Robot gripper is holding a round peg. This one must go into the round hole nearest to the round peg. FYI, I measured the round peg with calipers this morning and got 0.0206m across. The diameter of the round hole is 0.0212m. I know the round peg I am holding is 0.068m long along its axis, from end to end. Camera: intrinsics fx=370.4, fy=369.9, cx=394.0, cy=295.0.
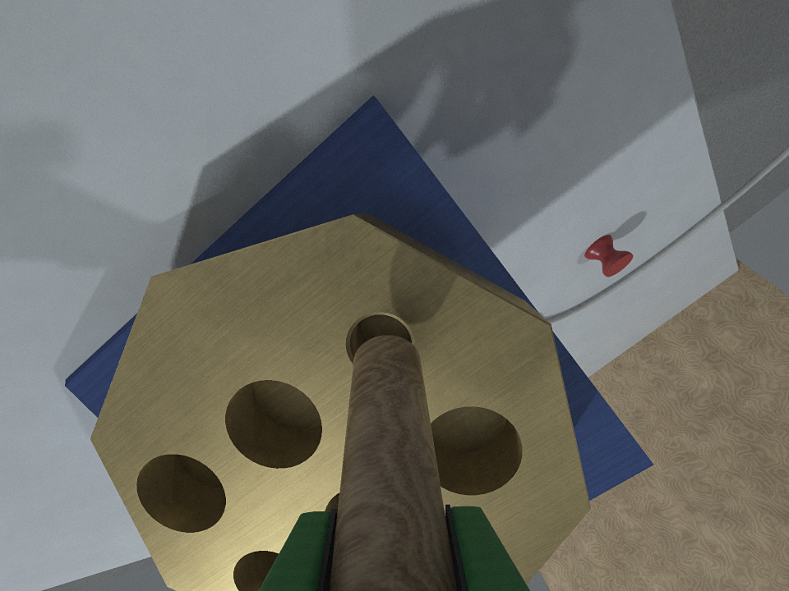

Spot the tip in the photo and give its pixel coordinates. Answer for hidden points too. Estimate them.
(387, 361)
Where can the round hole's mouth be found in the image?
(380, 345)
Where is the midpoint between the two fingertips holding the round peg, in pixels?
(391, 520)
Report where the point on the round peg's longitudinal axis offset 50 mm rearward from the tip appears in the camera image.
(391, 522)
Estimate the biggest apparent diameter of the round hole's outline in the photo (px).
63 px
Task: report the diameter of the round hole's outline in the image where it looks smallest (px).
58 px
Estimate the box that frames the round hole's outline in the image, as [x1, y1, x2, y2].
[349, 315, 411, 374]
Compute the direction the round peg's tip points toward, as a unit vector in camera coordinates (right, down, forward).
[-0.03, -0.45, 0.89]
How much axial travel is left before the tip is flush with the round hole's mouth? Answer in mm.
10.3 mm
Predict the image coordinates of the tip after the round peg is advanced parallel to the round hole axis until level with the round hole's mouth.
(389, 348)
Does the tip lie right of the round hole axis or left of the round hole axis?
right
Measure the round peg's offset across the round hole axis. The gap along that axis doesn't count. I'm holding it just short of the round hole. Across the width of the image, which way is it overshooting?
To the right.
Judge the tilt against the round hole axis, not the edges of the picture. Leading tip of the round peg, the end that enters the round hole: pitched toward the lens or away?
Toward the lens
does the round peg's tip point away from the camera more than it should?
no
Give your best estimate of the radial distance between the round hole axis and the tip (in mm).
3.3 mm
